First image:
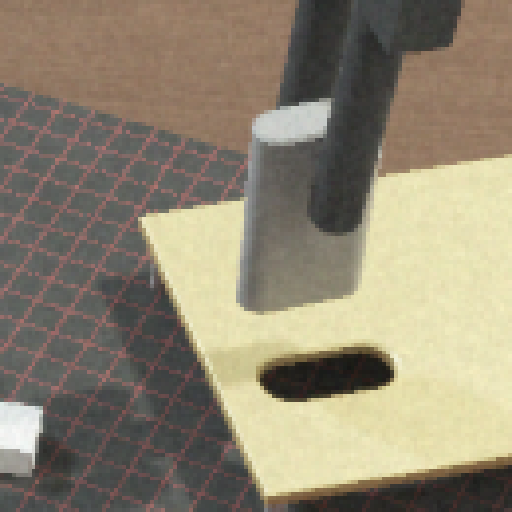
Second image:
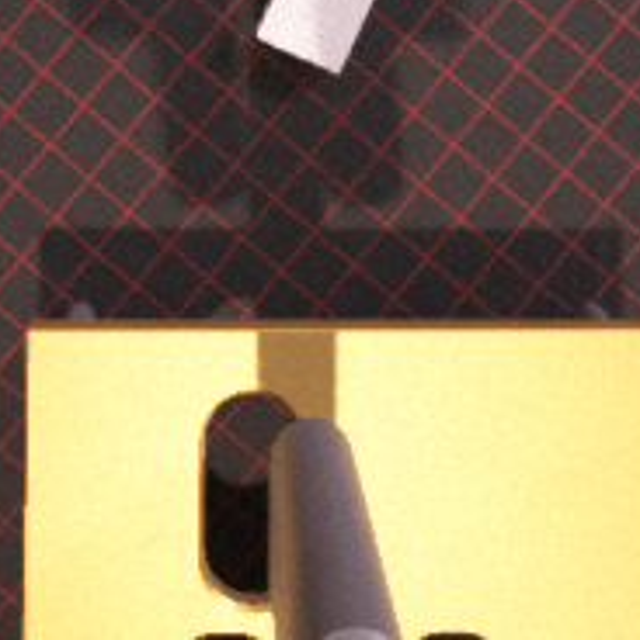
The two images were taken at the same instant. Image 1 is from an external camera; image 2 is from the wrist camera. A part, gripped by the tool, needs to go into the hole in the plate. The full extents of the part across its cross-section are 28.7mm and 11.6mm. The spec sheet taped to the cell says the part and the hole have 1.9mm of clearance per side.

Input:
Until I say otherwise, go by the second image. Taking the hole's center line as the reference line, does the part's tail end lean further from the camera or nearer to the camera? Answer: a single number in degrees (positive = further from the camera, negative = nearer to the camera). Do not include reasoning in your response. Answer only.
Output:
-3
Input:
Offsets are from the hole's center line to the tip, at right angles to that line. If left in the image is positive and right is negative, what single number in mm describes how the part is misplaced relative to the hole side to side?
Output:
-8.4 mm
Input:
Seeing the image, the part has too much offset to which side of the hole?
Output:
The right
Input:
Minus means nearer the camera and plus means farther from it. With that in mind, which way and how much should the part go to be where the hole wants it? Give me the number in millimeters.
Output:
+7.0 mm
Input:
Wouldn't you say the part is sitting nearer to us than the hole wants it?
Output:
Yes
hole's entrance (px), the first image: (328, 370)
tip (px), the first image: (298, 292)
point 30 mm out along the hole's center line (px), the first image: (350, 269)
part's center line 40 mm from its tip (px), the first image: (316, 145)
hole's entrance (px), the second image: (253, 501)
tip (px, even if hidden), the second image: (311, 522)
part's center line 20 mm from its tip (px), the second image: (326, 612)
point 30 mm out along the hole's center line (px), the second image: (255, 636)
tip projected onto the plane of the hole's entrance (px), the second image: (304, 451)
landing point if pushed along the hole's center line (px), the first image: (285, 353)
